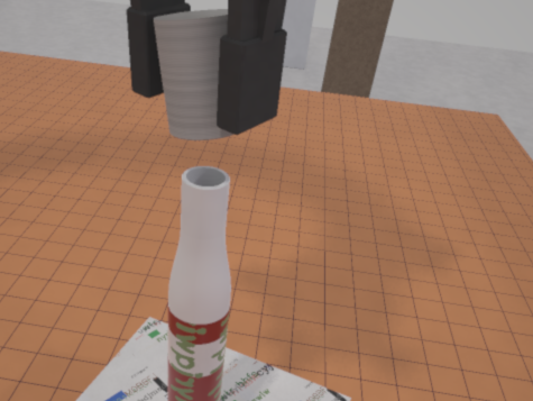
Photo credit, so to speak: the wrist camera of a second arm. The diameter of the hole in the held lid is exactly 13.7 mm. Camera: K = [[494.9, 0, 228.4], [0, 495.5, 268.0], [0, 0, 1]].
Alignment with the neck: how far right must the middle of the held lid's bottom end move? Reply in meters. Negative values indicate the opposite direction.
0.0000
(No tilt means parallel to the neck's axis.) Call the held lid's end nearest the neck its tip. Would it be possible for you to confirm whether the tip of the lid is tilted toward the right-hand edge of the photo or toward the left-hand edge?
It is tilted toward the right-hand edge.
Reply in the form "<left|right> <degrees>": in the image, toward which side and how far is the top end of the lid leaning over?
left 9
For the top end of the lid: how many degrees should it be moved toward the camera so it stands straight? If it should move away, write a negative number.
+7°
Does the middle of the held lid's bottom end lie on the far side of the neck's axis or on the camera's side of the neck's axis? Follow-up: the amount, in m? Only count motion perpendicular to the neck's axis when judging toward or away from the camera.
0.0002 m to the far side
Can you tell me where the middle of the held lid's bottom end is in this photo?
(208, 128)
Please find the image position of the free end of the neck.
(205, 176)
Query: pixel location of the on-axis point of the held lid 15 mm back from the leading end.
(201, 58)
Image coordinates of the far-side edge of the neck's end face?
(206, 165)
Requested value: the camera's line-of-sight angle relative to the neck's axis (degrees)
62
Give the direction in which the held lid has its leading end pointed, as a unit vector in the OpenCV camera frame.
[0.08, 0.85, 0.53]
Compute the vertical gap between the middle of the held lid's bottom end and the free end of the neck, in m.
0.0122
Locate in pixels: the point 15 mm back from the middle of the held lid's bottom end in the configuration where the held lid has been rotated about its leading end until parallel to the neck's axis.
(211, 60)
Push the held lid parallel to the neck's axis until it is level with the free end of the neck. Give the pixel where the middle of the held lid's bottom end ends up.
(205, 176)
